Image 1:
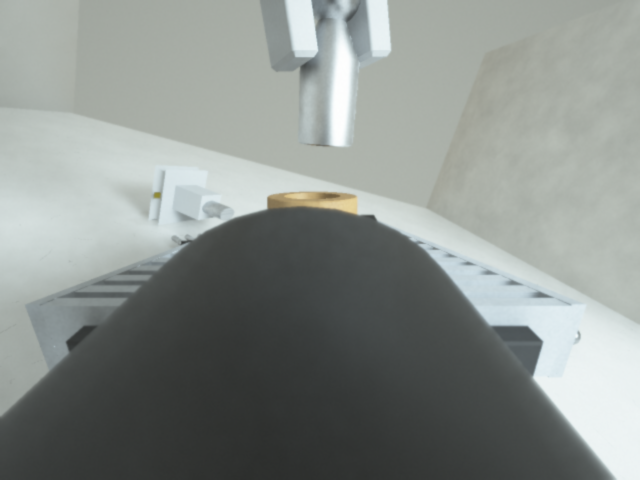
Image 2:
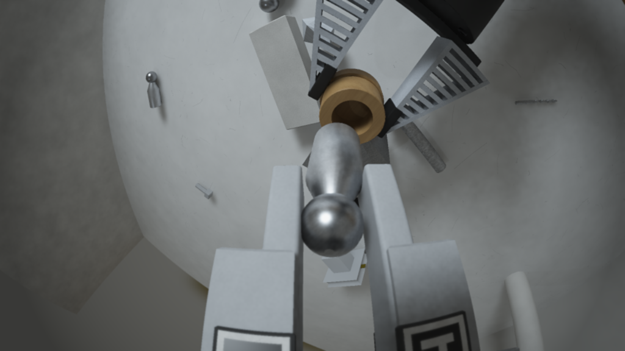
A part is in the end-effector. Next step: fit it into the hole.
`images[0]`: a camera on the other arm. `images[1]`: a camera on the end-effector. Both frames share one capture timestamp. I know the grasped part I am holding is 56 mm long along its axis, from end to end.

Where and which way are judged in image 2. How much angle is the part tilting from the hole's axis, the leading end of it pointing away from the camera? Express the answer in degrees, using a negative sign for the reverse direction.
+8

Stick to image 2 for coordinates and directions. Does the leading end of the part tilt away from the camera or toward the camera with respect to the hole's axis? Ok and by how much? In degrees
Away, 8°

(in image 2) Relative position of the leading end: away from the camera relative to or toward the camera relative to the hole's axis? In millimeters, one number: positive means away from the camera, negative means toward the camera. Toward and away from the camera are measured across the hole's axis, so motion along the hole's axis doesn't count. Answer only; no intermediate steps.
+1.8

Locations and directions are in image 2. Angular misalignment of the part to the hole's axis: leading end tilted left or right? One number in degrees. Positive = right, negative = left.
-1
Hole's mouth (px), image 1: (312,195)
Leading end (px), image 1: (325,143)
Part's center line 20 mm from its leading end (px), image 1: (328,84)
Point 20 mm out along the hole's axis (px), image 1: (312,139)
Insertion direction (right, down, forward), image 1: [0.00, 0.97, 0.24]
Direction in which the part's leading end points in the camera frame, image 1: [-0.05, 0.93, 0.37]
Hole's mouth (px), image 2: (352,118)
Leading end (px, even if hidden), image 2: (337,143)
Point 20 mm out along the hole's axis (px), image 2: (352,142)
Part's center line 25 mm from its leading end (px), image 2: (334,177)
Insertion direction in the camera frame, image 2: [0.13, -0.71, 0.69]
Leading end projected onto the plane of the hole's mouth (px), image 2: (338,121)
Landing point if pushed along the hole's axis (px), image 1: (325,194)

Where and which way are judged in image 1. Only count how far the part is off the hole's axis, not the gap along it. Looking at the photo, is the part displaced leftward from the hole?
No

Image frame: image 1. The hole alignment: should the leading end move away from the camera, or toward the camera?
Toward

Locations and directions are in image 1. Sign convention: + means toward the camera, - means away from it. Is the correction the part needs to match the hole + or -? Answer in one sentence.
The correction is +.

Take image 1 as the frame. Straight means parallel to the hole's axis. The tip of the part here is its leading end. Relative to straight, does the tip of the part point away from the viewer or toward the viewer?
away
